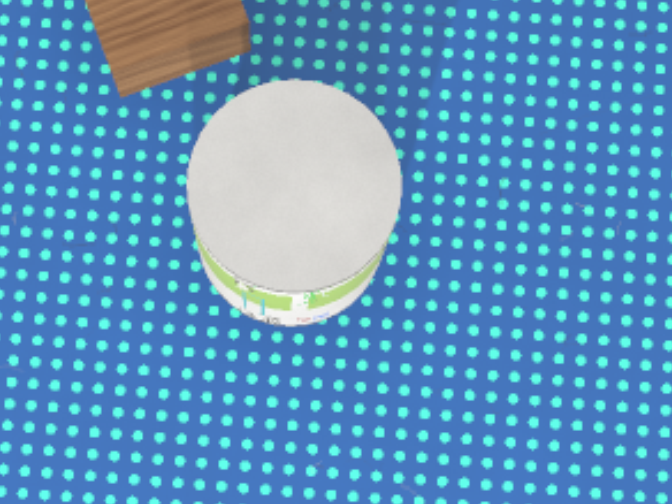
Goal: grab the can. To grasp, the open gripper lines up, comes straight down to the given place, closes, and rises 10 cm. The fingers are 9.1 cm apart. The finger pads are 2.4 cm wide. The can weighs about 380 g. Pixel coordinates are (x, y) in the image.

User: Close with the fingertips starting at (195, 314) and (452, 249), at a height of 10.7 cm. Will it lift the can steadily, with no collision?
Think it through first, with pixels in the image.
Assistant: Way in: clear.
The fingers overlap it by 0.3 cm from their tips.
They meet a corner or a slope.
That's too steep for friction to hold.
Answer: No
